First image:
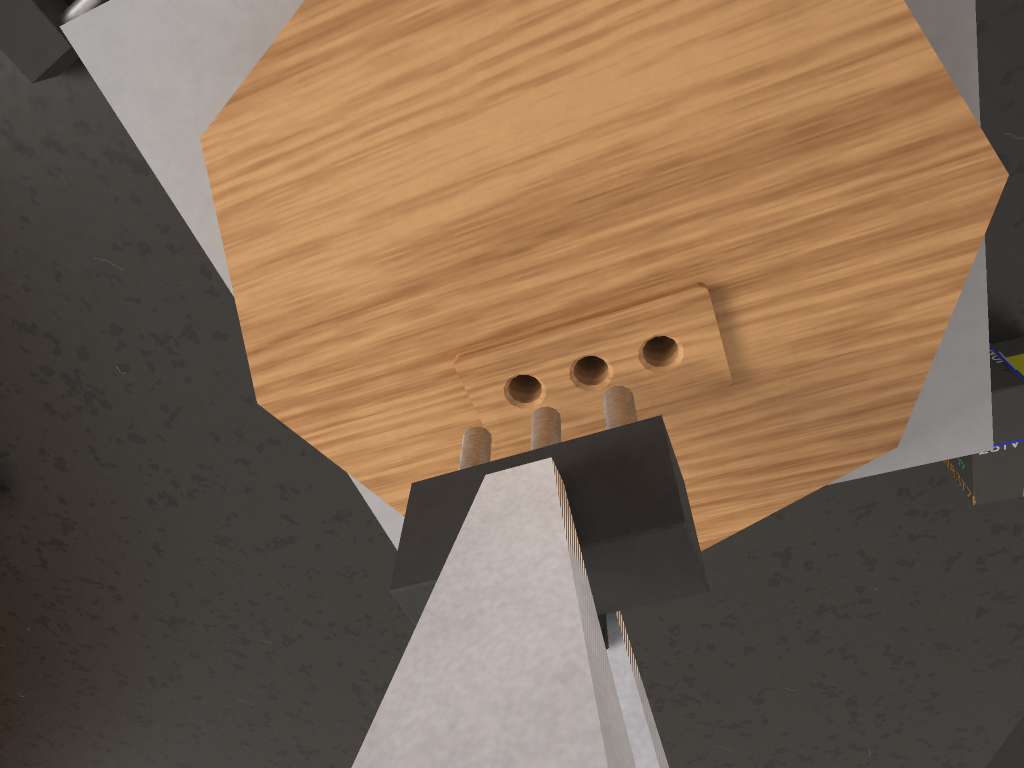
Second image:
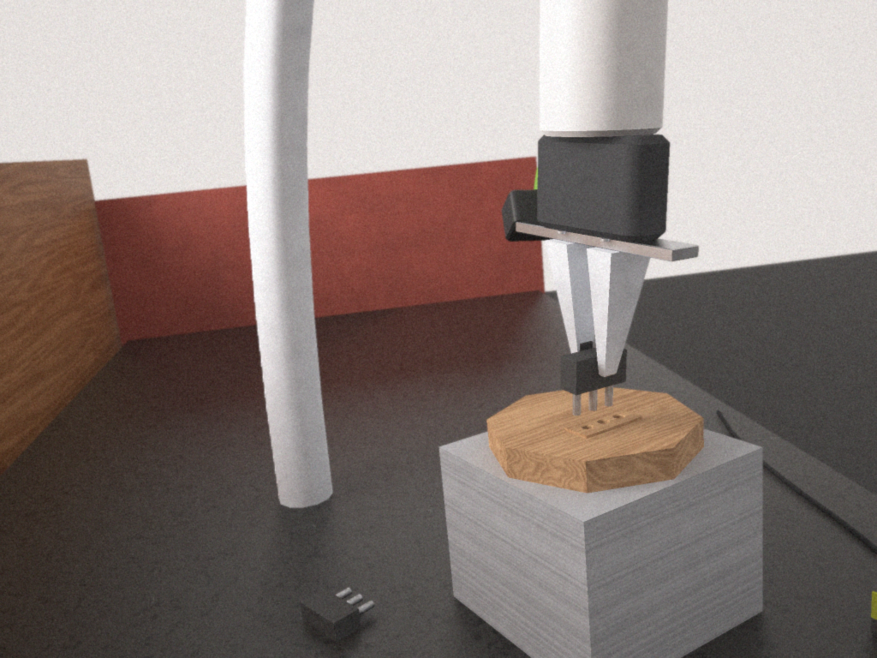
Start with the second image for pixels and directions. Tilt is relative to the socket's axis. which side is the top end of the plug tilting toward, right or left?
right
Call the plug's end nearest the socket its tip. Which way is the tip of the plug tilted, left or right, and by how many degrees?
Left, 4 degrees
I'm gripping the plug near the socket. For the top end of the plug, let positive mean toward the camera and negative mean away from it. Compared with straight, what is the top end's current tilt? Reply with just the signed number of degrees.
2
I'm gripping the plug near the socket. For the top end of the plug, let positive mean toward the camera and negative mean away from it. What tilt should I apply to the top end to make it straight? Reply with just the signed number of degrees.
-2
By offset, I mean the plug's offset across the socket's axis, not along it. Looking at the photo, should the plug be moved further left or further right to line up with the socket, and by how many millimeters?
Further right, 6 mm
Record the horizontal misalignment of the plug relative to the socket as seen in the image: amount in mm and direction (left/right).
6 mm left
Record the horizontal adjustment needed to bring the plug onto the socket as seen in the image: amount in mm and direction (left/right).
6 mm right
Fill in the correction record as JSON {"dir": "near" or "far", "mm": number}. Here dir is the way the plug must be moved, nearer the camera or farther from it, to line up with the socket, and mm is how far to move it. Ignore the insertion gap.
{"dir": "far", "mm": 5}
